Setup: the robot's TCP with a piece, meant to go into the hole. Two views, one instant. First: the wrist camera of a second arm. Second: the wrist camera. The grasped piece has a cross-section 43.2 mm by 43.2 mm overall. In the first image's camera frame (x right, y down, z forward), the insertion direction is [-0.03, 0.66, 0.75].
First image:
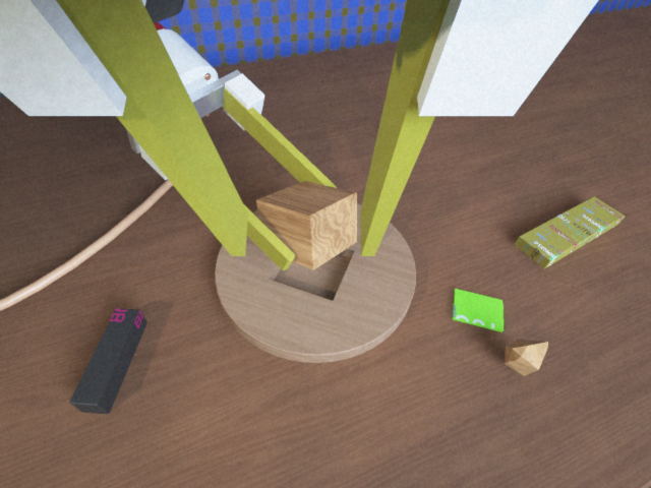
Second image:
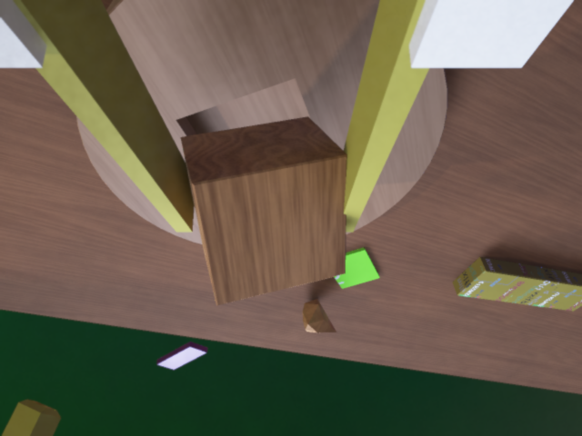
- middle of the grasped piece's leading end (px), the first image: [310, 246]
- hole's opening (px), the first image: [313, 264]
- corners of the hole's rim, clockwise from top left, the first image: [296, 232], [354, 250], [332, 301], [268, 279]
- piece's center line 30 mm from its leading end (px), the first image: [307, 202]
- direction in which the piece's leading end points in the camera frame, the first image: [0.04, 0.88, 0.46]
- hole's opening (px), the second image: [258, 146]
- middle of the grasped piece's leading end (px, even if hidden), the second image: [252, 183]
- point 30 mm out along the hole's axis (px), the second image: [260, 202]
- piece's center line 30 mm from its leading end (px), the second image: [274, 227]
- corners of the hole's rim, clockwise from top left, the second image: [175, 119], [295, 78], [330, 169], [229, 199]
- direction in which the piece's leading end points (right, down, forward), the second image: [-0.29, -0.50, 0.81]
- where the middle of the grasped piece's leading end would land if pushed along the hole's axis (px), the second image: [251, 145]
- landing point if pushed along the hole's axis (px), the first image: [310, 266]
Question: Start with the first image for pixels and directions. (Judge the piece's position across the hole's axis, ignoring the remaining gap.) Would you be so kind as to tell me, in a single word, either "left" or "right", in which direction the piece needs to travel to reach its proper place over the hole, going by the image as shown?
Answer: right
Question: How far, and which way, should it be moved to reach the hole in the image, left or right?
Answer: 2.0 mm right
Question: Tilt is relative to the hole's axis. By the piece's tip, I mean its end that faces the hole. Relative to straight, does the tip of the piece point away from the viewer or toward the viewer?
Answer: toward
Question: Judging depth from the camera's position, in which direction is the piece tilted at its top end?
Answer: Away from the camera's position
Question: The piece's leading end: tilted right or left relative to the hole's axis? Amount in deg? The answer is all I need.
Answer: right, 4°
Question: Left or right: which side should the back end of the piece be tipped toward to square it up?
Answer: Right
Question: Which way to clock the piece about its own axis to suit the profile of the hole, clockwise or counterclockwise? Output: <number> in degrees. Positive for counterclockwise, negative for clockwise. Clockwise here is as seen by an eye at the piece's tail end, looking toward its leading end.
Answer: 19
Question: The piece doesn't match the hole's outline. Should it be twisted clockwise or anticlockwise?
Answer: anticlockwise
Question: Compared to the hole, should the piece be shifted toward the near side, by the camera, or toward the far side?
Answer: Toward the far side, 1.5 mm.
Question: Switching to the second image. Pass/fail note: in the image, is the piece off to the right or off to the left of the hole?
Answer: Off to the left
